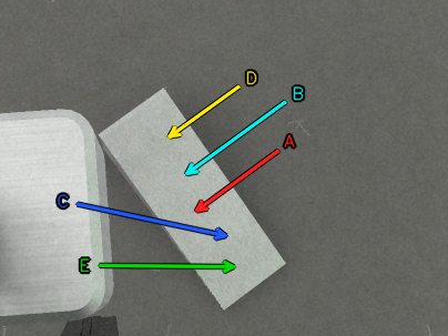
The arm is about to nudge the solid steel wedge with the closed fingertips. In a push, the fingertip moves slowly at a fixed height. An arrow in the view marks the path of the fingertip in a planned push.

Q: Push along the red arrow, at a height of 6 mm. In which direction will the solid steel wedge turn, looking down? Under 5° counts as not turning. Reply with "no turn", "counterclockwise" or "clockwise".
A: clockwise
